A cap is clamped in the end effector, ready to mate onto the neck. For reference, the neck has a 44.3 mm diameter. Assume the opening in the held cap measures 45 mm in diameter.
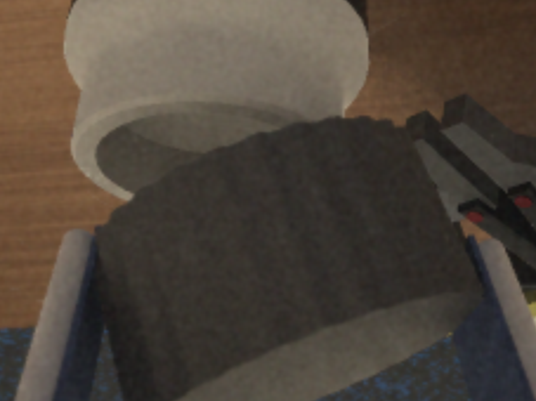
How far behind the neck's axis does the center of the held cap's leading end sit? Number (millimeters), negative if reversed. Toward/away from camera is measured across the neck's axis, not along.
-7.8

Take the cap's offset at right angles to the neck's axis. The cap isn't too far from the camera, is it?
No, it isn't.

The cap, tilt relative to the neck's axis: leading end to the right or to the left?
Left

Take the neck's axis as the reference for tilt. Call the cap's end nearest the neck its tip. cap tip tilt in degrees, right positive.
-21
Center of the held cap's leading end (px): (257, 204)
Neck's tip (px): (208, 166)
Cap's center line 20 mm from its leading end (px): (304, 339)
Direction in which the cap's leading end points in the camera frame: [-0.34, -0.77, 0.53]
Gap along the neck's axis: 9.3 mm
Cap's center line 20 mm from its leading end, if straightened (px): (250, 346)
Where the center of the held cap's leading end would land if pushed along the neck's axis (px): (260, 147)
